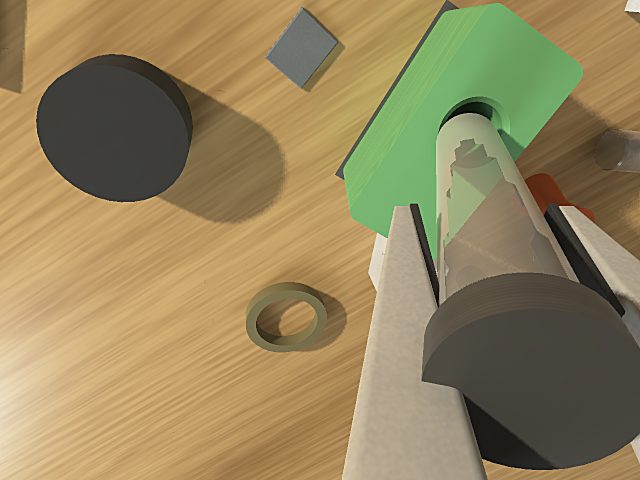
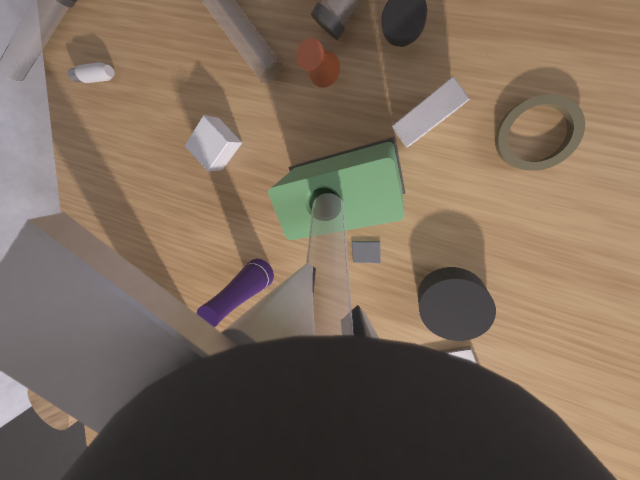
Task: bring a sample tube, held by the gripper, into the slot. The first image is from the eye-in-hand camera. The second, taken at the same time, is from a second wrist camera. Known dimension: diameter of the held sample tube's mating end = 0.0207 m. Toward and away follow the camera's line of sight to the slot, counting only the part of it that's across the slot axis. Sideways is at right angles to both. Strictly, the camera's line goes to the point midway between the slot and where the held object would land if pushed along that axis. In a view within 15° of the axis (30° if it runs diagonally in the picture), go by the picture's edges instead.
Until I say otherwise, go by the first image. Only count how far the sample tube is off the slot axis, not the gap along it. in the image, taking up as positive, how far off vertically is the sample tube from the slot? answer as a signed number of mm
-2.4 mm
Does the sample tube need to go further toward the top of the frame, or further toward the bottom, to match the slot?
Further toward the top
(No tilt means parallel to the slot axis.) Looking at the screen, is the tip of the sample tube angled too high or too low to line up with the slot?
Too high
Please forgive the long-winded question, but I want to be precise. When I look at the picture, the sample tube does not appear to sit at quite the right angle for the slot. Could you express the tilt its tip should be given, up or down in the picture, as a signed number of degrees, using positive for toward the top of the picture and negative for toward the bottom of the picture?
-2°
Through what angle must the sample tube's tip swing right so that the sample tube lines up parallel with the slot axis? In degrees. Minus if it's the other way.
-13
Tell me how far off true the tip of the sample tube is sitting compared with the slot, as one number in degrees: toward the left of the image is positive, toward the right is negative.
-13°
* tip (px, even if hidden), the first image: (466, 142)
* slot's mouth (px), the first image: (473, 133)
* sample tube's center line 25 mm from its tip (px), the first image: (471, 163)
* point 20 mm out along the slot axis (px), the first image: (494, 147)
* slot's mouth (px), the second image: (323, 203)
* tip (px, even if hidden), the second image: (328, 206)
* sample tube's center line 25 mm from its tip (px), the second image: (327, 228)
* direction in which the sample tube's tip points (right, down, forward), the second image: [0.05, -0.58, 0.81]
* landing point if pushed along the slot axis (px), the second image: (329, 204)
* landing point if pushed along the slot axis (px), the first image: (463, 140)
